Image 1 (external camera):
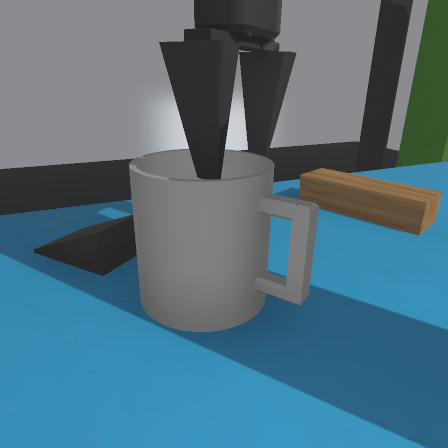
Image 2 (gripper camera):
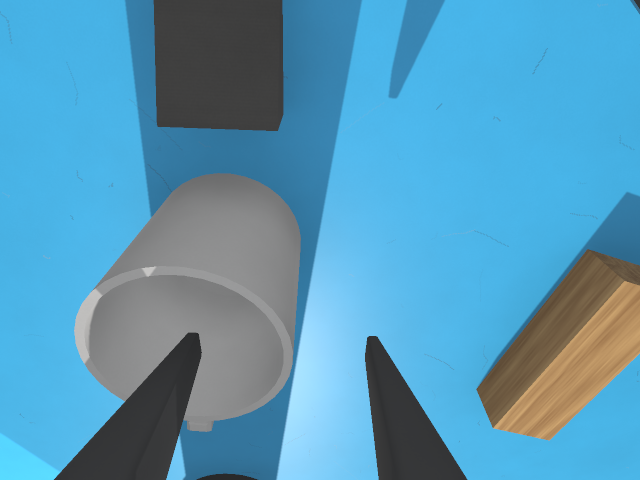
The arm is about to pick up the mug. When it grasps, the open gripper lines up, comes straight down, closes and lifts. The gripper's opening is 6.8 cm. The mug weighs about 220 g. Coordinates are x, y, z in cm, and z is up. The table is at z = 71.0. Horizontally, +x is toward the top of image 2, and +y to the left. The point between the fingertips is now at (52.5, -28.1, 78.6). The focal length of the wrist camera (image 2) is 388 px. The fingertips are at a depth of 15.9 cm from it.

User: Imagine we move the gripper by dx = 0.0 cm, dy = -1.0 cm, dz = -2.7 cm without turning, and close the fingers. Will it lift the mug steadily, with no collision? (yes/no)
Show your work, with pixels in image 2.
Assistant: Open fingertips: (236, 300) and (380, 304)
Their height above the table: 4.9 cm
Way in: clear.
The fingers overlap it by 3.7 cm from their tips.
Width at the pads: 0.6 cm
Once gripped, the pads press on it about 10° from head-on.
Weight: about 220 g
Center of mass: (215, 287), 3.9 cm horizontally from the middle of where it's gripped
The pads can hold that.
Answer: yes

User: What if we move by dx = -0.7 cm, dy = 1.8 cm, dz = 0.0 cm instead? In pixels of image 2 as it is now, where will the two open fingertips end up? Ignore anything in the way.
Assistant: (158, 356) and (321, 359)

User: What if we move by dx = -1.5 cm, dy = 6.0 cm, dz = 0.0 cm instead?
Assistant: (64, 370) and (224, 372)
